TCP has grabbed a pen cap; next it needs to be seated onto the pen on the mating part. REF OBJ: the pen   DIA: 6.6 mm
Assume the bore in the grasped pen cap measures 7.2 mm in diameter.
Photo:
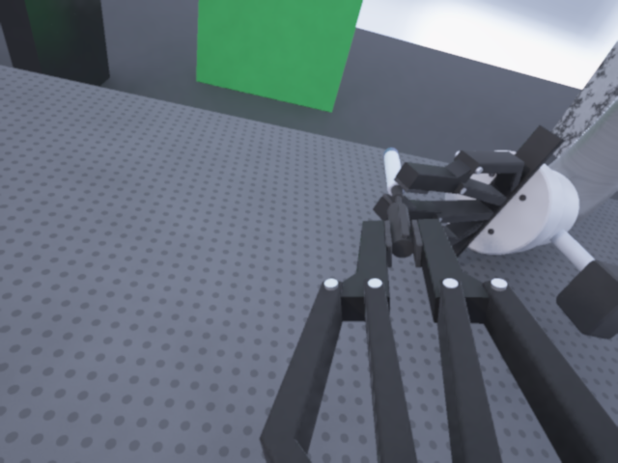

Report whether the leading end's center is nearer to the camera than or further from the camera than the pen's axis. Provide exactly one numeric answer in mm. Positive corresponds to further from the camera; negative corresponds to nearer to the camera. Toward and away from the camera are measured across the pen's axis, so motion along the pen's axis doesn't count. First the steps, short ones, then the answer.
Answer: Leading end at (397, 210), pen at (399, 204)
Gap along the axis ≈ 9.3 mm
Pushed straight on, it lands at (396, 202)
Its miss has a component of 3.1 px nearer to the camera
Scale that way ≈ 1.69 px/mm
Offset = 3.1 / 1.69 = 1.8 mm
=> -1.8
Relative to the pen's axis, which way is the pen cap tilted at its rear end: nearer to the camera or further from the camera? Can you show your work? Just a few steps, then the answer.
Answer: If it were straight, the pen cap would be seen about 28° from end-on
It's seen about 30° from end-on
Its rear end leans 30 - 28 = 2° further from the camera, so its leading end points nearer to the camera
=> further
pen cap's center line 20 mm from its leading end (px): (400, 232)
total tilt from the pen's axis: 3°
